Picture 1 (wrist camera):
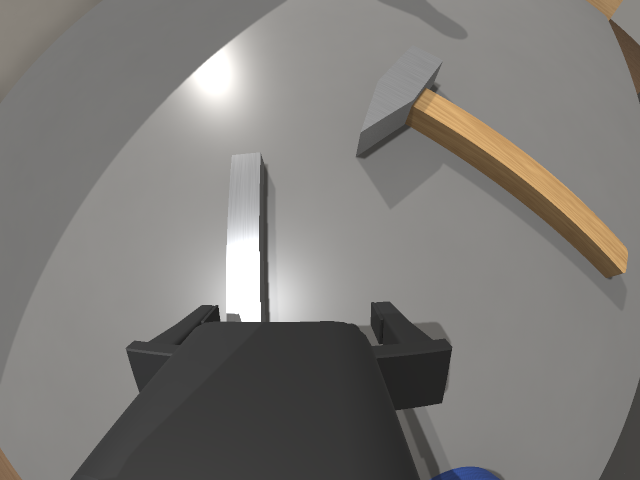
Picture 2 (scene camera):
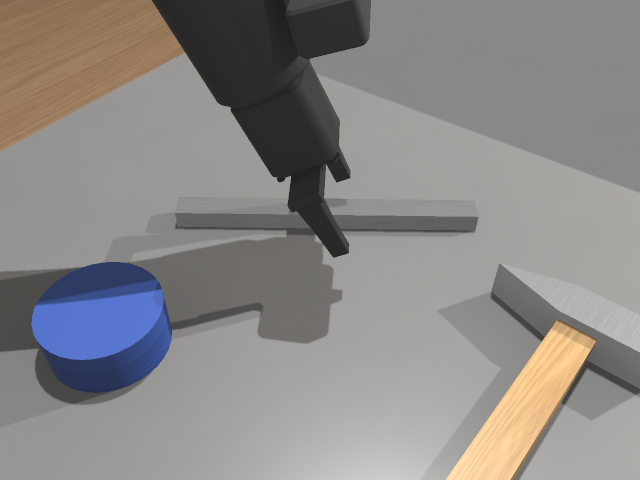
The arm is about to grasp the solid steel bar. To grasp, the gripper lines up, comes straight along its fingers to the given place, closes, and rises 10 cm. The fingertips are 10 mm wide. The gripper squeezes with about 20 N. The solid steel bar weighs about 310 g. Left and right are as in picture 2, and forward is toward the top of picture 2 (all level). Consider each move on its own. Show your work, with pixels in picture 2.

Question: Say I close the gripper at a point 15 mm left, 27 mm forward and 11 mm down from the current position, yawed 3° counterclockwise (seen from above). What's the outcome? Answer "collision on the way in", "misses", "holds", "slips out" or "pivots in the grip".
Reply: Open fingertips: [317, 169] and [318, 229]
Their height above the table: 18 mm
Way in: clear.
Between the pads: nothing. They close 5 mm short of it.
Answer: misses

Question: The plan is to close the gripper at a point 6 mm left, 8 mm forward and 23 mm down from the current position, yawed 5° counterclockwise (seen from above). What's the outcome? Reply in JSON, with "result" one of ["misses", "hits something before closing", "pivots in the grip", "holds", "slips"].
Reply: Open fingertips: [329, 199] and [334, 264]
Their height above the table: 7 mm
Way in: clear.
The fingers overlap it by 8 mm from their tips.
Width at the pads: 16 mm
Once gripped, the pads press on it head-on.
Weight: about 310 g
Center of mass: [326, 213]
The pads can hold that.
Answer: {"result": "holds"}

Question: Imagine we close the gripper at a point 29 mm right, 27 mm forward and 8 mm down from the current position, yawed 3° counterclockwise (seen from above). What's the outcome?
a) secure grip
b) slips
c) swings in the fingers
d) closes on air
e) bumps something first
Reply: Open fingertips: [382, 164] and [389, 225]
Their height above the table: 22 mm
Way in: clear.
Between the pads: nothing. They close 9 mm short of it.
Answer: d
